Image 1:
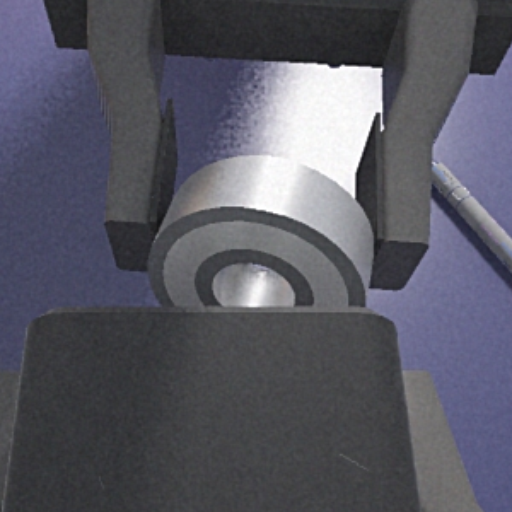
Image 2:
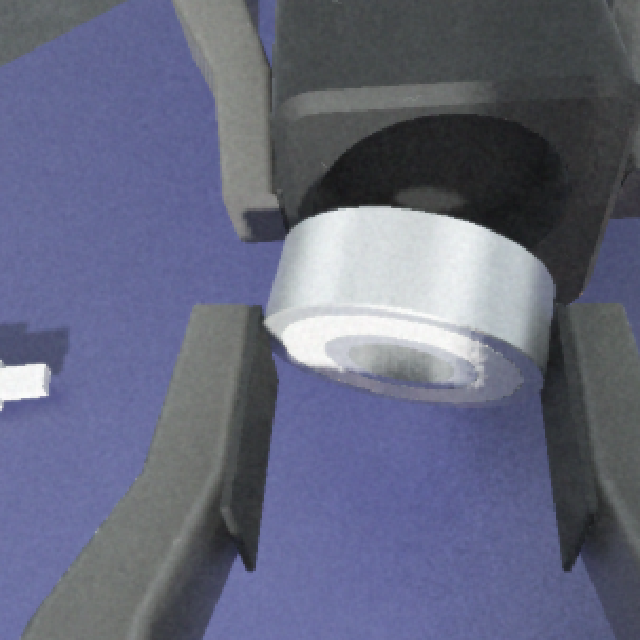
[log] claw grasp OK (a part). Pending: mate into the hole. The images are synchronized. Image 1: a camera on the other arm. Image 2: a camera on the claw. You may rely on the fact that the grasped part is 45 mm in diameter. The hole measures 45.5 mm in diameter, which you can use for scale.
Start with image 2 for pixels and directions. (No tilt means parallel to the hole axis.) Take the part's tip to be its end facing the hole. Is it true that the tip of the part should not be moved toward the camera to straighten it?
Yes

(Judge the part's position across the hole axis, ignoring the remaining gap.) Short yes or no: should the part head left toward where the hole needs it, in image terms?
No

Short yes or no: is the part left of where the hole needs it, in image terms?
Yes

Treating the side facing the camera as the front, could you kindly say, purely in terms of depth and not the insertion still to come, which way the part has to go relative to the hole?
Toward the back

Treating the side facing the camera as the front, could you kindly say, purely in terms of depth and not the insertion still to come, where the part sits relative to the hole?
In front of it

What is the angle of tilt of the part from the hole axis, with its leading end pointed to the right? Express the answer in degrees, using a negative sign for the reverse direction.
16

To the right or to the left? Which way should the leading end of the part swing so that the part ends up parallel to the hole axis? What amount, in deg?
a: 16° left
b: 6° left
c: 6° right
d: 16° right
a
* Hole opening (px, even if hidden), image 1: (223, 366)
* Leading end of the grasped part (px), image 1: (253, 293)
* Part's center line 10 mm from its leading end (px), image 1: (263, 259)
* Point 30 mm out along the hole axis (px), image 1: (222, 237)
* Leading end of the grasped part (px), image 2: (417, 276)
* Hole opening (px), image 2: (442, 210)
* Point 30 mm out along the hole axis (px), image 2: (464, 354)
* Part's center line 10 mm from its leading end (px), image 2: (406, 332)
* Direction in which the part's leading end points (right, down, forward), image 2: [0.18, -0.88, 0.44]
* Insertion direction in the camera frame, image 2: [-0.08, -0.78, 0.62]
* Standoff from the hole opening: 15.4 mm
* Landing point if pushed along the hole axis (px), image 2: (409, 206)
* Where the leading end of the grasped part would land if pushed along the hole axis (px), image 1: (255, 363)

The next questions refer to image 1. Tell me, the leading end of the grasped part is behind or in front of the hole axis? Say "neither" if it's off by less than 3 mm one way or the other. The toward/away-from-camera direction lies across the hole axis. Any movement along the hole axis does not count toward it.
neither

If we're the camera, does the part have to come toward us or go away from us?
away from us
